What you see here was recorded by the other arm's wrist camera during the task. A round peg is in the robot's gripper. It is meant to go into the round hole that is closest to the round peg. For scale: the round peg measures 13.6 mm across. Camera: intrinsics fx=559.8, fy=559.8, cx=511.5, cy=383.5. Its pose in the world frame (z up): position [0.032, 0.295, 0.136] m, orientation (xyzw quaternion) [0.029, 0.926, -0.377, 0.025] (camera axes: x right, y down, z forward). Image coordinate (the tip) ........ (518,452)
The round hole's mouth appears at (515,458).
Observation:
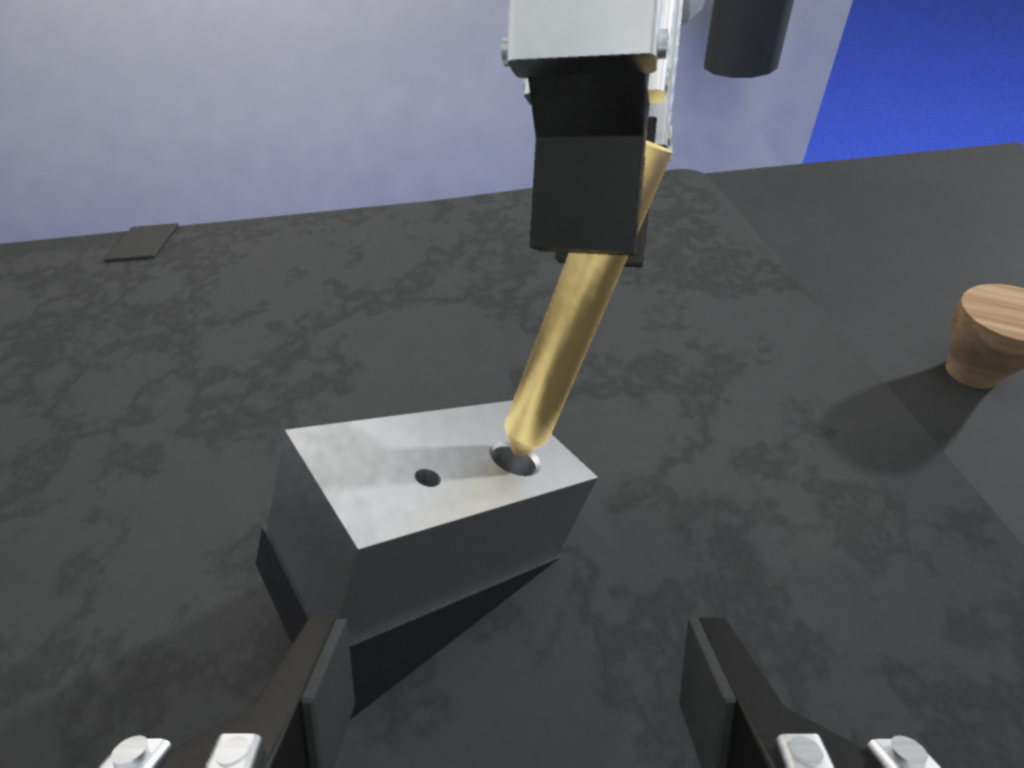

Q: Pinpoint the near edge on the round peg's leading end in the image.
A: (516,455)
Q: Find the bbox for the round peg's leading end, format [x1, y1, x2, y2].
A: [512, 448, 524, 456]
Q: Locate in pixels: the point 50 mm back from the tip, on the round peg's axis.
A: (579,301)
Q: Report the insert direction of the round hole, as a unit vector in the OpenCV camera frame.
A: [-0.33, 0.84, 0.44]
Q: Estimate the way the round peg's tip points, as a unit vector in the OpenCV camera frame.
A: [-0.30, 0.82, 0.48]
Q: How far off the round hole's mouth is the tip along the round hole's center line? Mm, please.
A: 2 mm
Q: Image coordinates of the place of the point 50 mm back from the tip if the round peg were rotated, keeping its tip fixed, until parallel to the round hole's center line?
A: (582,299)
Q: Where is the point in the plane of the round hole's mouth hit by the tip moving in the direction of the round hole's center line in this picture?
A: (515,458)
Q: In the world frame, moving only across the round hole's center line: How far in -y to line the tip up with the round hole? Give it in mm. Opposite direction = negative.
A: 0
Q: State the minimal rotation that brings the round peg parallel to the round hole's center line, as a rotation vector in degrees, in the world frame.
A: [2, -2, 1]
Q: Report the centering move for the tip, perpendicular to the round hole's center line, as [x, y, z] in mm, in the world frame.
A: [0.1, -0.1, 0.0]
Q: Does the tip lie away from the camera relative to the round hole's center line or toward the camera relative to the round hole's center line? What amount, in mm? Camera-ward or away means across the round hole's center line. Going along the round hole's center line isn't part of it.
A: 0 mm
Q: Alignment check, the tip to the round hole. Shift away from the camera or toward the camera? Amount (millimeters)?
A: 0 mm
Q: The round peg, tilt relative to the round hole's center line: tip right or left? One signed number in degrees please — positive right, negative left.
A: 1
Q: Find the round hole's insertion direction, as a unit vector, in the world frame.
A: [0.40, 0.28, -0.87]
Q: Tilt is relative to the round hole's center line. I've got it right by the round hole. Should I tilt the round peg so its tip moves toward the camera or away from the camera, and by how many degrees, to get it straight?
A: Tip toward the camera, 3°
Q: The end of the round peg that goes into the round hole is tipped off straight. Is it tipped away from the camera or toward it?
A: away
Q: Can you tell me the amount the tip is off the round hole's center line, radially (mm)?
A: 0 mm
